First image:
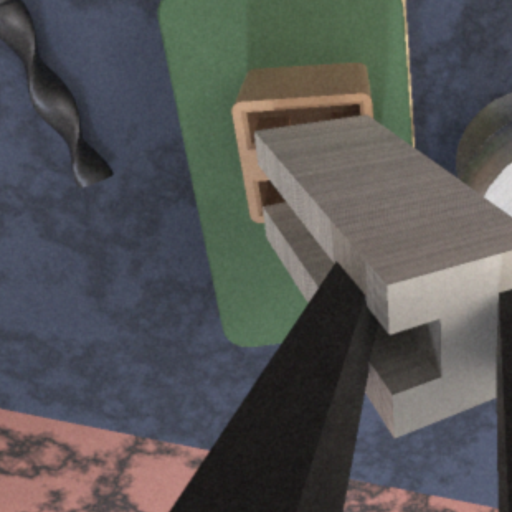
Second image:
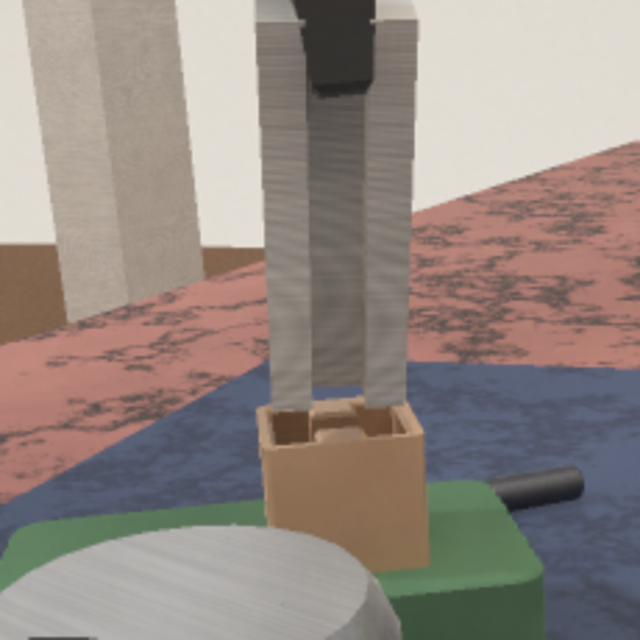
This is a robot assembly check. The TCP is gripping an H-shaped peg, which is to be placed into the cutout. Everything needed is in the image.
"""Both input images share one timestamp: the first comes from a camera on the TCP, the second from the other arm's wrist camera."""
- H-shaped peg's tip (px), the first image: [317, 175]
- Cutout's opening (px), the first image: [310, 159]
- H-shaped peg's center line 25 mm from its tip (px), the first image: [355, 215]
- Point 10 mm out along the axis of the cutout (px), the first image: [308, 176]
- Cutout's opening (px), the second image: [336, 419]
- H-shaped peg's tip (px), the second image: [334, 372]
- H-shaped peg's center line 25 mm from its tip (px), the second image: [333, 262]
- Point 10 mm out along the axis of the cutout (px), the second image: [332, 373]
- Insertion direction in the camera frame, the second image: [0.06, 0.94, 0.32]
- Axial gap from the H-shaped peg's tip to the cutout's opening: 11 mm
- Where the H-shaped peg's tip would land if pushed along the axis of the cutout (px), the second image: [338, 422]
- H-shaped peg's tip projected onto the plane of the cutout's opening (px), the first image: [318, 157]

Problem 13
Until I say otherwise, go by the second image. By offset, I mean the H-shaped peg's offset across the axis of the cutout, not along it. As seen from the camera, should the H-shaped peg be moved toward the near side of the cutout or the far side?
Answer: far

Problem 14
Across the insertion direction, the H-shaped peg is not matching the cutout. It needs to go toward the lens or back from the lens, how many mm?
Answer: Back from the lens, 2 mm.

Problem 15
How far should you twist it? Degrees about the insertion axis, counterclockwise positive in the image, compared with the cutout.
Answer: +2

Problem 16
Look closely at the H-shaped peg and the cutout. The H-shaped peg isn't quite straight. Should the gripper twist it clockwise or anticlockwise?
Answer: anticlockwise

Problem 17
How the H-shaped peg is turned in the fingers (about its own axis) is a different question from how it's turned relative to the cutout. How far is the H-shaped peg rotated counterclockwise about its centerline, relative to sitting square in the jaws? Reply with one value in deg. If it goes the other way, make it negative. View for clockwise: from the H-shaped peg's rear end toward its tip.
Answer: 1

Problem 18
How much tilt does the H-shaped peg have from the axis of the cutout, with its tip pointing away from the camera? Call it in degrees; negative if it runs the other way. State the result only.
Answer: 19

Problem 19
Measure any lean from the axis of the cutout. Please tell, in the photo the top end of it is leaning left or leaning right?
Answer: right
